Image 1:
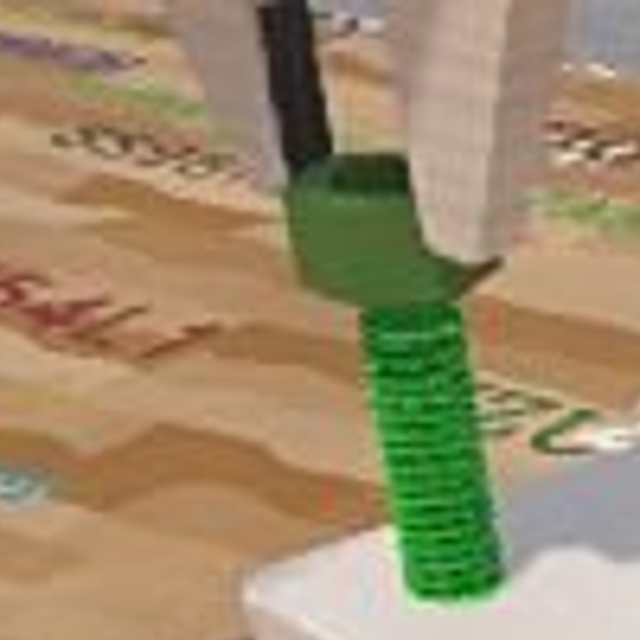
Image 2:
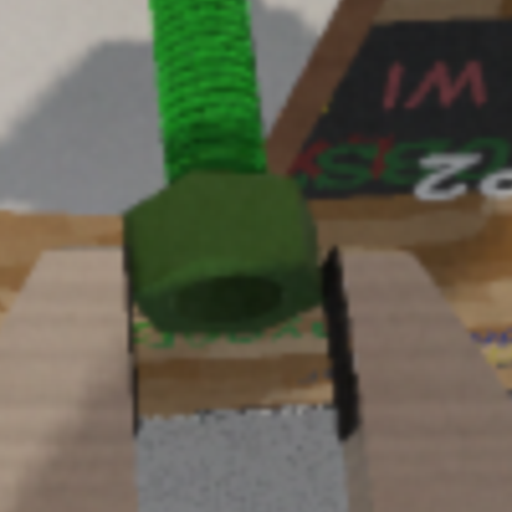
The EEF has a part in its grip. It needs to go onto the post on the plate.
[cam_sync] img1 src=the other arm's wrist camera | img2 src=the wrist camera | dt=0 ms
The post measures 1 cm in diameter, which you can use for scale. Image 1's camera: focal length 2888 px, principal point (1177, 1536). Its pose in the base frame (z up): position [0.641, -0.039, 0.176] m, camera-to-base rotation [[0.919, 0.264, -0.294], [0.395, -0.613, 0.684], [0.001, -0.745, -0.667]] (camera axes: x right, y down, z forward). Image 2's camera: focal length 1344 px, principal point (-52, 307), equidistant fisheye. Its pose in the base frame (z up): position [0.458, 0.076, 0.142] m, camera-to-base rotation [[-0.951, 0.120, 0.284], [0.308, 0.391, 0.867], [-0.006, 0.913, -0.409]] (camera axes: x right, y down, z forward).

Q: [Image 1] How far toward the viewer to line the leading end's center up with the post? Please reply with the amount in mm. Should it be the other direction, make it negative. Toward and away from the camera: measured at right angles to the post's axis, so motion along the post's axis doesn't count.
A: -0.1
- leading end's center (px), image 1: (402, 276)
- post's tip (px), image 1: (409, 314)
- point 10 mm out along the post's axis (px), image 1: (389, 200)
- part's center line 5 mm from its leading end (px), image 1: (392, 219)
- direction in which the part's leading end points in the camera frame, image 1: [0.00, 0.75, 0.66]
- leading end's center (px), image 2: (220, 214)
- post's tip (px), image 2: (217, 182)
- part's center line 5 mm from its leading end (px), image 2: (225, 264)
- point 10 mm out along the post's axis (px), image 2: (226, 280)
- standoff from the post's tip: 3.4 mm
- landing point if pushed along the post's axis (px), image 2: (217, 182)
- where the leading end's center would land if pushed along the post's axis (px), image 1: (409, 315)
